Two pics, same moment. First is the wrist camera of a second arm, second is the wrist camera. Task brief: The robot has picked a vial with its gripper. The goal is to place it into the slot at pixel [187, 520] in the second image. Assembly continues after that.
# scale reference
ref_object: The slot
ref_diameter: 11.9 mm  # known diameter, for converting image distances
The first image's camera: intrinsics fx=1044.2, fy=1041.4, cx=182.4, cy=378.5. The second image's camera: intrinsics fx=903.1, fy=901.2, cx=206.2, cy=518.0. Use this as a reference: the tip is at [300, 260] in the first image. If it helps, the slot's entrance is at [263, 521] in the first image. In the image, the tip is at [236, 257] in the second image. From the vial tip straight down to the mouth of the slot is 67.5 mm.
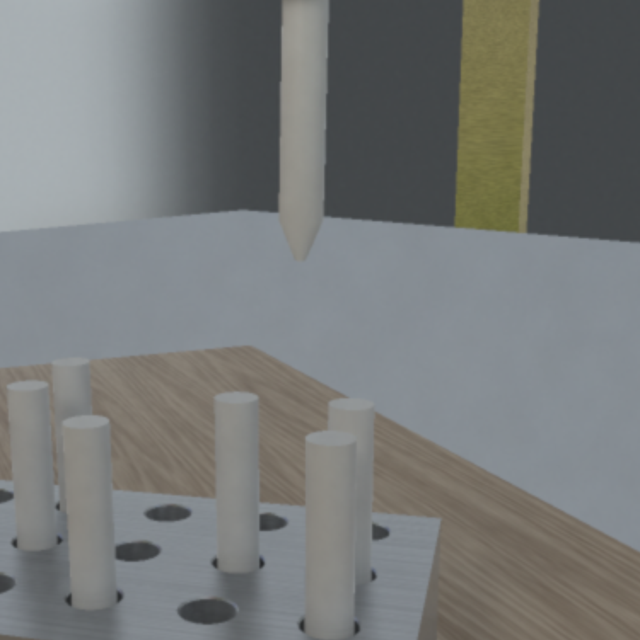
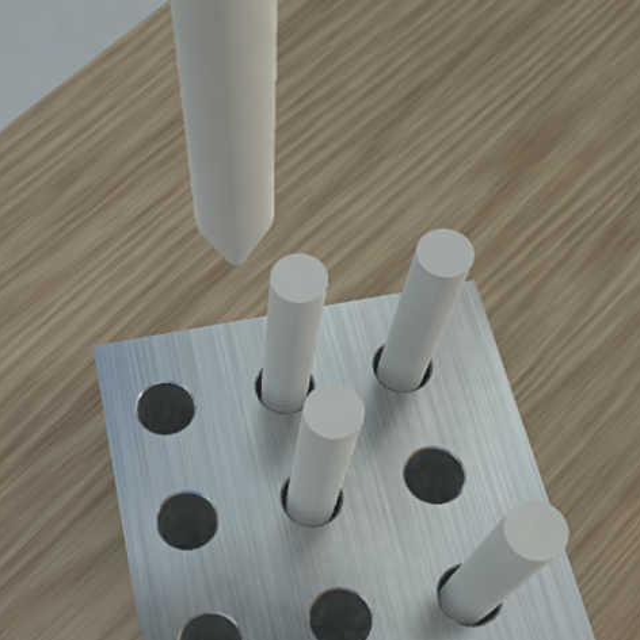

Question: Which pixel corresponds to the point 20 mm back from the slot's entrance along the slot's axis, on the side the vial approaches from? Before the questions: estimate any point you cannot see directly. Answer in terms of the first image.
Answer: [263, 445]
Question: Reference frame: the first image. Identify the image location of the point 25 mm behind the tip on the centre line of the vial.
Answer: [302, 145]
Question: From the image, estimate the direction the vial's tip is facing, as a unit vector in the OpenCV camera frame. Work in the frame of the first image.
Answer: [0.00, 0.98, 0.21]
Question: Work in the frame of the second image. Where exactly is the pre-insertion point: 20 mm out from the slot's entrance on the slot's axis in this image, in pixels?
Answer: [182, 483]
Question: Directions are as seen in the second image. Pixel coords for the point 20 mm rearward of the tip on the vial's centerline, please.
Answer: [231, 148]
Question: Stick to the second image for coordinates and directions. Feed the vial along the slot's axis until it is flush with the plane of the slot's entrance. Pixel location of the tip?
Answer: [232, 458]
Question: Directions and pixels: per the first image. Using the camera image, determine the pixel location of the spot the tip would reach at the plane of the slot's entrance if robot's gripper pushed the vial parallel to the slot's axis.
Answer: [299, 543]
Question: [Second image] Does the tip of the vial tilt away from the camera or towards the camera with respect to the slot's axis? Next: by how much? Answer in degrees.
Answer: 0°
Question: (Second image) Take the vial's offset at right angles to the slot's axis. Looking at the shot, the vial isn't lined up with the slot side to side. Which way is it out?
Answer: Right
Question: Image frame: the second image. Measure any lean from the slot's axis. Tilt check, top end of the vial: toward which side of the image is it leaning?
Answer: Left
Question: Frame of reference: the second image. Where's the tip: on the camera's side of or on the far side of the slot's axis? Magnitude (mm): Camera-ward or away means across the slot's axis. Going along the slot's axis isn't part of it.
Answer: 13.0 mm to the far side
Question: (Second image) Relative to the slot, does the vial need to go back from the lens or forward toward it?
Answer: Forward toward the lens, 13.0 mm.
